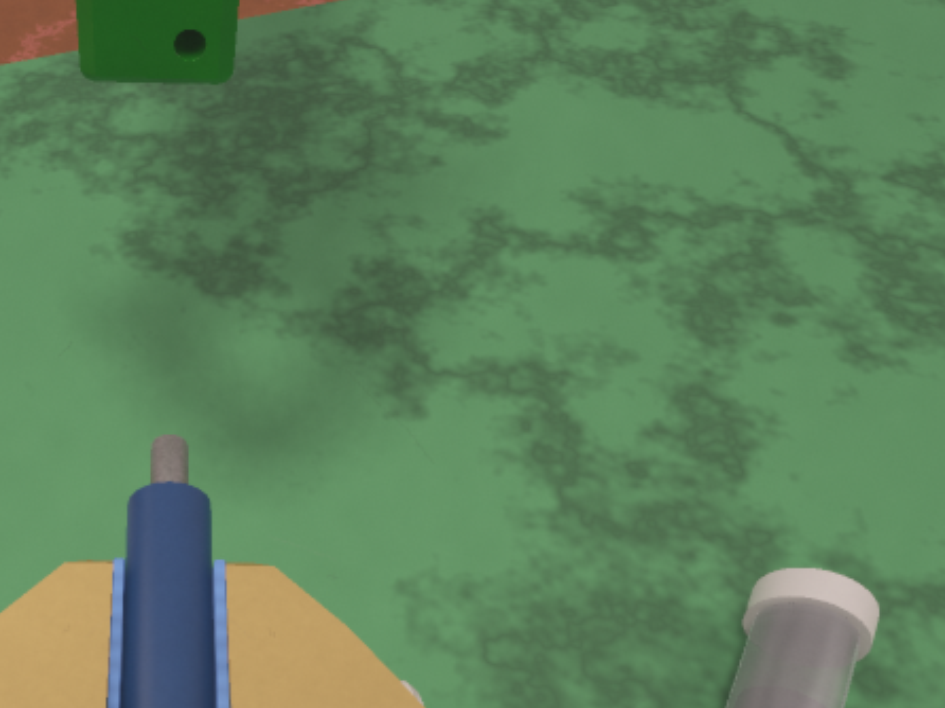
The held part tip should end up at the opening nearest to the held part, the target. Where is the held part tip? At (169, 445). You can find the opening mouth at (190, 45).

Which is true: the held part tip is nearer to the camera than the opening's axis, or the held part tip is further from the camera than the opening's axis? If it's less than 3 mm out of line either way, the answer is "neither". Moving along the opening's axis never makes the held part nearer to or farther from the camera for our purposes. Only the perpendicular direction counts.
neither
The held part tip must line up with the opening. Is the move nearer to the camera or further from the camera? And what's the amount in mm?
nearer, 0.2 mm
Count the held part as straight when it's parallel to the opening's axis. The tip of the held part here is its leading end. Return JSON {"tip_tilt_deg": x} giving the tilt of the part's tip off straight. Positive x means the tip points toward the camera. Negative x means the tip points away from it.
{"tip_tilt_deg": -2}
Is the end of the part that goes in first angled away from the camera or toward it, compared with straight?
away
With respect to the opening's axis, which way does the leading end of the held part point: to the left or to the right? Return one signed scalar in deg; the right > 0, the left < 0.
-1
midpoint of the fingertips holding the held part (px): (168, 574)
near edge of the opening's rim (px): (190, 29)
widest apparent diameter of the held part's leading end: 37 px
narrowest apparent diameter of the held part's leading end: 23 px
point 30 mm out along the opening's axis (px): (188, 203)
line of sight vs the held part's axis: 51 degrees
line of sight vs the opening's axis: 32 degrees
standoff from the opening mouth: 64.5 mm
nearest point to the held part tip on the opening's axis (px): (187, 444)
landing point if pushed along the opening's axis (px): (176, 46)
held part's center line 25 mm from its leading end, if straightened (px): (165, 681)
